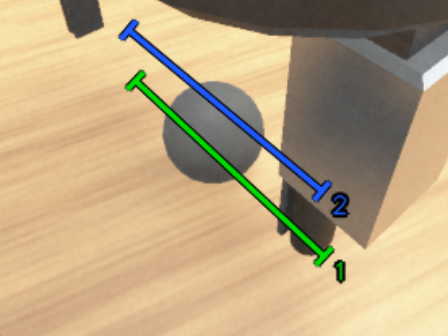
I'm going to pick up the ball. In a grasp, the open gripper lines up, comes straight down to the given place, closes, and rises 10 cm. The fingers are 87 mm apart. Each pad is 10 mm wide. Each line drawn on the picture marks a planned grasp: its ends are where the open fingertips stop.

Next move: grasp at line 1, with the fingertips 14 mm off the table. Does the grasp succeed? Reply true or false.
true
